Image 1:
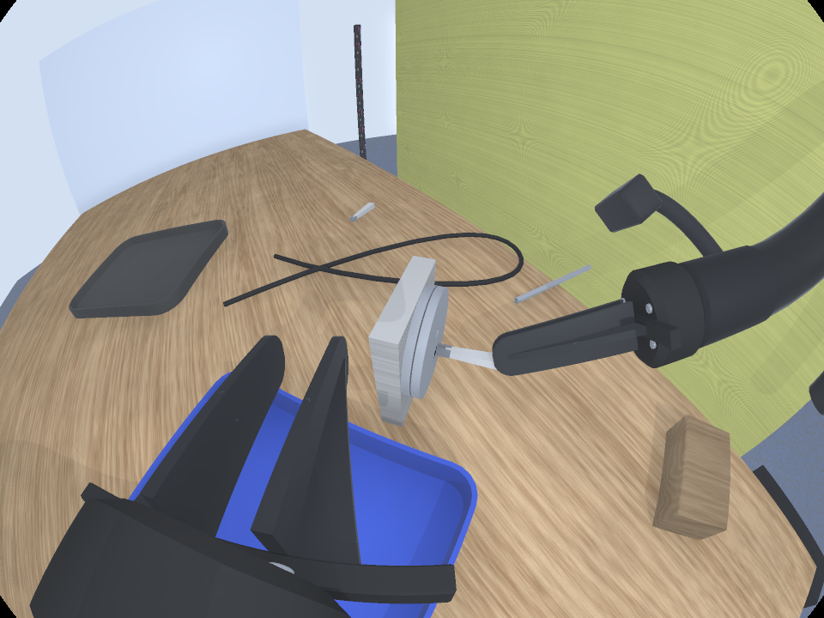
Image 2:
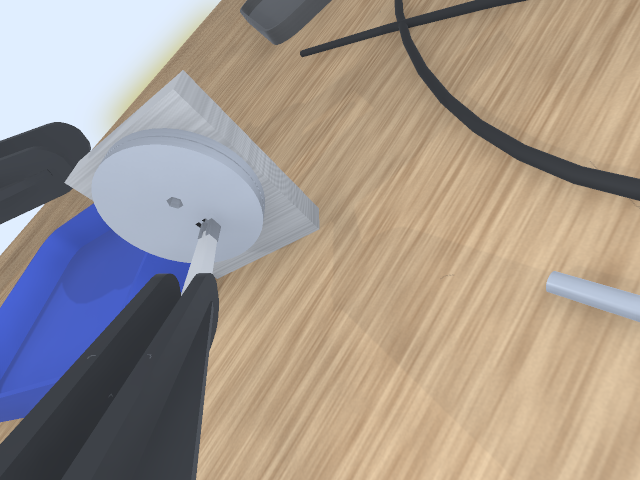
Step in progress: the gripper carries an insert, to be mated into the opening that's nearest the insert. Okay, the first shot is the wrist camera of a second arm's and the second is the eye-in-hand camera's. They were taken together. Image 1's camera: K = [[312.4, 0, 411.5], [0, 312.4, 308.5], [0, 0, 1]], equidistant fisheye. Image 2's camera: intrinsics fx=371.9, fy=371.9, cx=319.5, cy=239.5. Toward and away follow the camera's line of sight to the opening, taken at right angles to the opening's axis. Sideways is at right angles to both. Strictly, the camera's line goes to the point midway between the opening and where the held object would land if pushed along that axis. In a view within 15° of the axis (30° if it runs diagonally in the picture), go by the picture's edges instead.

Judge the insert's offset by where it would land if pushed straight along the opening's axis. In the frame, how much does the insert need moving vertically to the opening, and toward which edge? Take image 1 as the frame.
1.4 mm, toward the bottom edge
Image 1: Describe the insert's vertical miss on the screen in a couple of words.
Too far up
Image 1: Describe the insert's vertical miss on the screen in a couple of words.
Too far up
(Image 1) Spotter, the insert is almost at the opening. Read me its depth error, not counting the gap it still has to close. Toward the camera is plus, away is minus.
-1.9 mm
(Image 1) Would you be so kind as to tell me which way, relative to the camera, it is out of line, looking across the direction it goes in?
Away from the camera
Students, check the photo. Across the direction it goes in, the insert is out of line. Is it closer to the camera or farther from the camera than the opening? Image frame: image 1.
Farther
